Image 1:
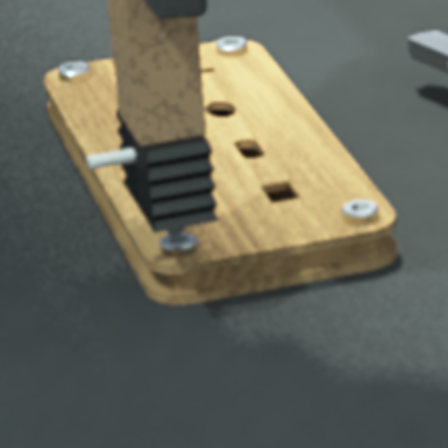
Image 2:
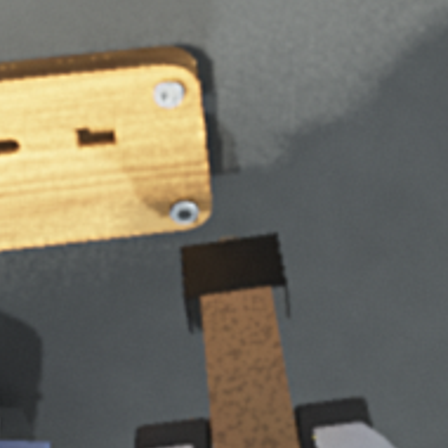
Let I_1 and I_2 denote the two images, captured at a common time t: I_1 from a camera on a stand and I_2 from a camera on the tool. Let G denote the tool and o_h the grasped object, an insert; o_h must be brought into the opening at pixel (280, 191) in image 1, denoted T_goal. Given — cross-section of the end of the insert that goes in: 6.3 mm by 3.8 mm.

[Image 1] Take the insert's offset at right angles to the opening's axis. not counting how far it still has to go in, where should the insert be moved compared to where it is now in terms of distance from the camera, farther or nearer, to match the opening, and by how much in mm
farther, 26.9 mm
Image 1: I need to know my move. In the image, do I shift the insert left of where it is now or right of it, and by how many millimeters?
Right of it, 16.7 mm
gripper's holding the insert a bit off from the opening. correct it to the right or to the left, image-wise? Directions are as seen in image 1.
to the right
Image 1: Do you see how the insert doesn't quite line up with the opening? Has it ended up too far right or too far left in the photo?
It's ended up too far left.
